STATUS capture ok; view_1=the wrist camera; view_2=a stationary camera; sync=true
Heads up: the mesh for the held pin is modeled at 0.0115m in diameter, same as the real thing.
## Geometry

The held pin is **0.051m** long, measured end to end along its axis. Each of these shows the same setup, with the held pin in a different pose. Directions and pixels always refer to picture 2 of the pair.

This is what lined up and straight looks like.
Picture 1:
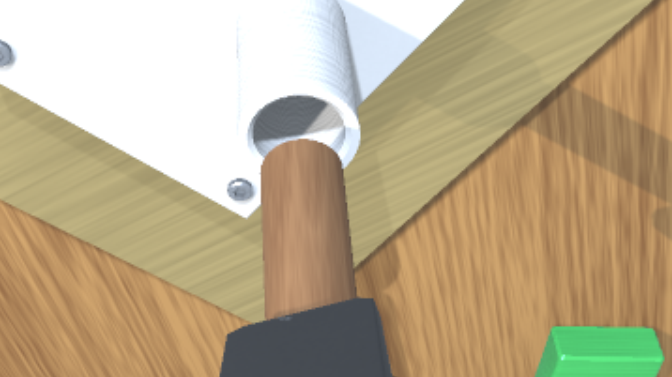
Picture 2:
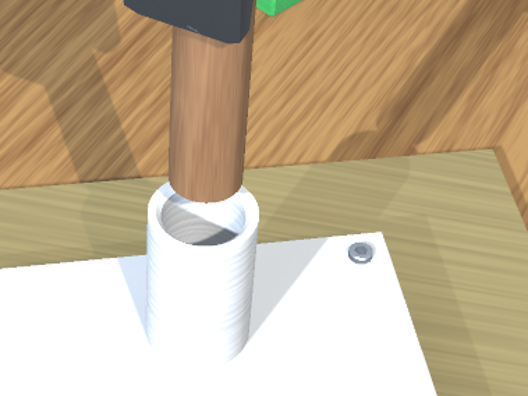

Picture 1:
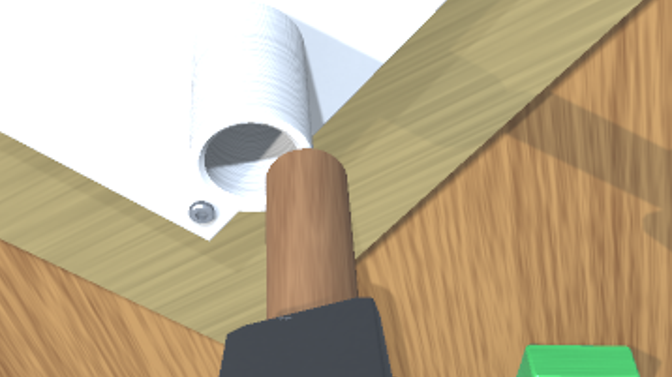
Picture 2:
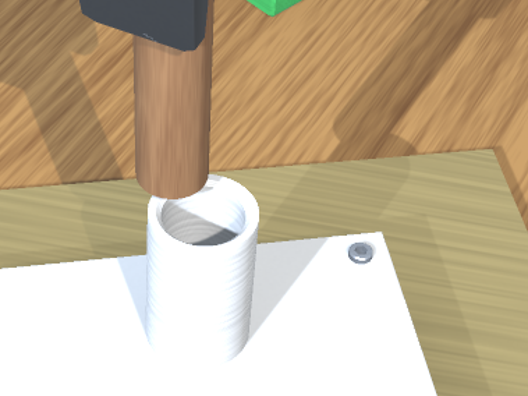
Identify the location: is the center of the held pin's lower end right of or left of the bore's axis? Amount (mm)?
left, 5.2 mm
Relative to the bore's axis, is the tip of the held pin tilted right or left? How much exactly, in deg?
right, 1°
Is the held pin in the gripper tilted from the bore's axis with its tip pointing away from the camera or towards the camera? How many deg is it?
away, 2°
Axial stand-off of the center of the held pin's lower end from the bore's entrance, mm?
2.0 mm

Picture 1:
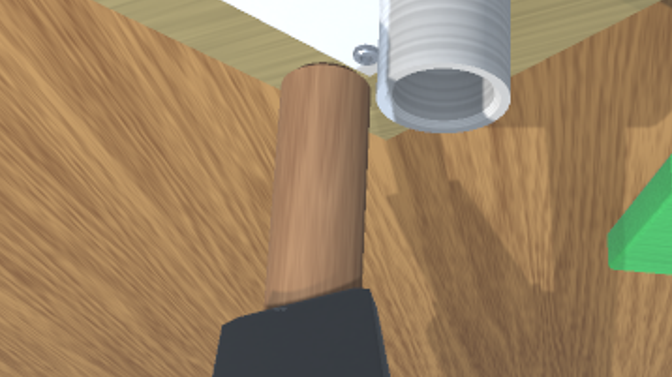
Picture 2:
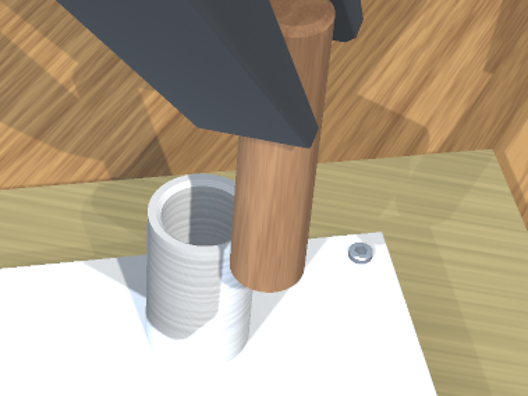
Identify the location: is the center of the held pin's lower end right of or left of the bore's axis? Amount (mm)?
right, 10.4 mm
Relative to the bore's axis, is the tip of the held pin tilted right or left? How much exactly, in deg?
0°
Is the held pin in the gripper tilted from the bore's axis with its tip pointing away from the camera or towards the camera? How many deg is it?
0°
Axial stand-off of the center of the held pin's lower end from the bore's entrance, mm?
0.2 mm
